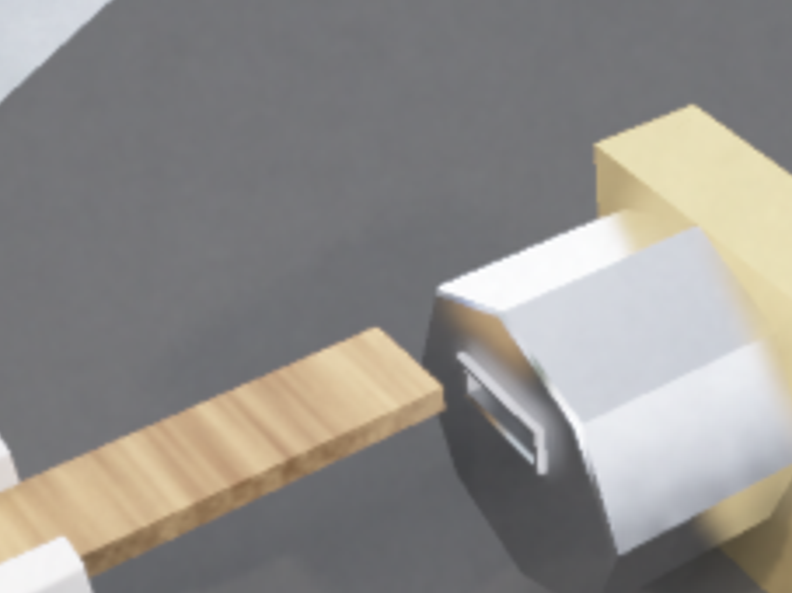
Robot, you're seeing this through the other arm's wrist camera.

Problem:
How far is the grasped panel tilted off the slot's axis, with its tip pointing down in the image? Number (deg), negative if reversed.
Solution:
-1
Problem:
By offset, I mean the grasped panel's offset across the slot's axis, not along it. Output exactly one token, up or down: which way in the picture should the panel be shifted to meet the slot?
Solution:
down
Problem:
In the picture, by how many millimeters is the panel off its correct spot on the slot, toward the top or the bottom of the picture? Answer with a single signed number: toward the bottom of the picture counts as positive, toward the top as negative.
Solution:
-14.4 mm
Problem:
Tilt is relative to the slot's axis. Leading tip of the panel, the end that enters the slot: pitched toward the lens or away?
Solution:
Away
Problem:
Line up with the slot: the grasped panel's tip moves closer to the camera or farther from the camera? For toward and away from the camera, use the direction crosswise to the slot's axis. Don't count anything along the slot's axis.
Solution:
Closer
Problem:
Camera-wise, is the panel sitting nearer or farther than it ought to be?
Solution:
farther
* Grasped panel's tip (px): (410, 367)
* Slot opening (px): (496, 414)
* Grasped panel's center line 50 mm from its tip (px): (163, 480)
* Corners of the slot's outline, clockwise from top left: (462, 370), (529, 436), (531, 460), (465, 394)
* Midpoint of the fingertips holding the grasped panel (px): (49, 534)
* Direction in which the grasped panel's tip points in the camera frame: [0.75, -0.40, 0.53]
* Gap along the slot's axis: 5.6 mm
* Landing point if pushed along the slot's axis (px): (436, 356)
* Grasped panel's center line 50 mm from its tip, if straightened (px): (158, 478)
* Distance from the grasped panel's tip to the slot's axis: 21.0 mm
